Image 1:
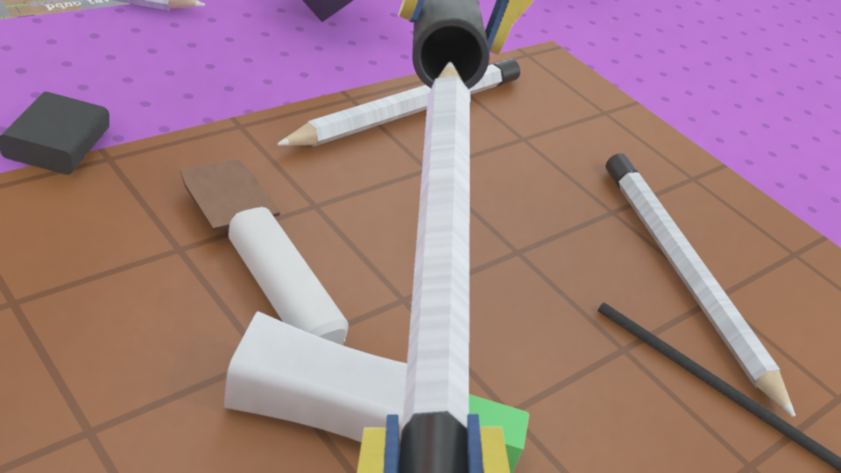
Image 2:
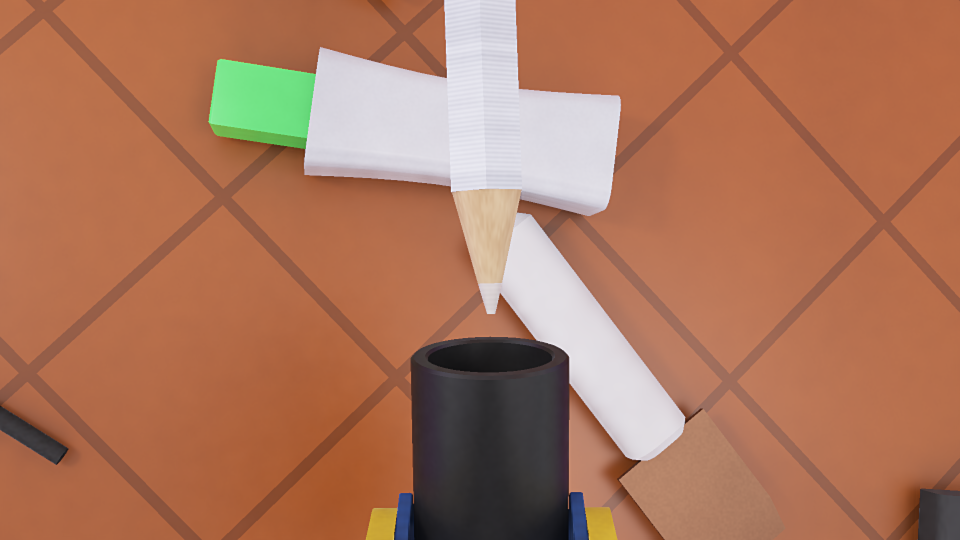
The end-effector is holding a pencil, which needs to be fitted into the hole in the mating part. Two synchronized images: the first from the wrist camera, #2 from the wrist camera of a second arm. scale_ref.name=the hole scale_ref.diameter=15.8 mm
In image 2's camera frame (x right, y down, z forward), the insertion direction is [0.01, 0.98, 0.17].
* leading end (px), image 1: [450, 64]
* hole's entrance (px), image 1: [450, 57]
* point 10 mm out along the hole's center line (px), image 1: [451, 68]
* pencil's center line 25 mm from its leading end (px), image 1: [448, 113]
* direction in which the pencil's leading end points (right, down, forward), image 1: [0.04, -0.61, 0.79]
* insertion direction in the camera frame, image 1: [0.01, -0.46, 0.89]
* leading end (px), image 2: [491, 313]
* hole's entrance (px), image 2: [489, 354]
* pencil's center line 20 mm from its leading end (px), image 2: [485, 156]
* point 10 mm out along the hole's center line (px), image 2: [489, 277]
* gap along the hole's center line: 5.2 mm
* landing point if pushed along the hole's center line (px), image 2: [491, 353]
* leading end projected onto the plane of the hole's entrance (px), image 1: [449, 58]
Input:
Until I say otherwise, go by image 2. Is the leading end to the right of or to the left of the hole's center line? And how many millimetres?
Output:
0.2 mm right
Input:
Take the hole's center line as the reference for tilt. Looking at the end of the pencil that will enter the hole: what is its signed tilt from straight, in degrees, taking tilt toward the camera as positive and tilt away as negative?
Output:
10.4°
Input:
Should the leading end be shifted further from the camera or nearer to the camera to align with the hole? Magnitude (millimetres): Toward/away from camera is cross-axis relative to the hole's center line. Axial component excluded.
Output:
0.5 mm nearer
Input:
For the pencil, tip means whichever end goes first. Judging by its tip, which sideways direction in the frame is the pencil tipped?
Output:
Right
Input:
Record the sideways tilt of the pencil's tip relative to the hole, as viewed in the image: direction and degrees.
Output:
Right, 1.7°
